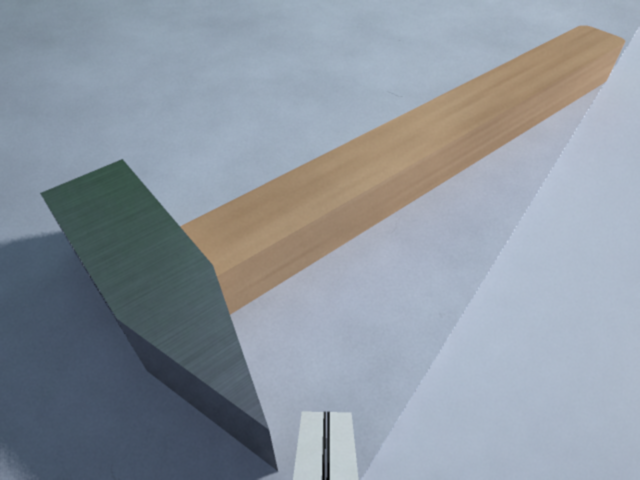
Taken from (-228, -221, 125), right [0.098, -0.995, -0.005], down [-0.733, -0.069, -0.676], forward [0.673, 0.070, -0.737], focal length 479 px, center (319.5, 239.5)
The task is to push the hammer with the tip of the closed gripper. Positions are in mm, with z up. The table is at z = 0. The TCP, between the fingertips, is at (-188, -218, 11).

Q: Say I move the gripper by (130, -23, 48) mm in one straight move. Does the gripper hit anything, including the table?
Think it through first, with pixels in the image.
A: Path of the gripper's tip: (326, 441) to (428, 7)
Height above the table: 11 mm to 59 mm
Nothing is in the way.
Answer: No
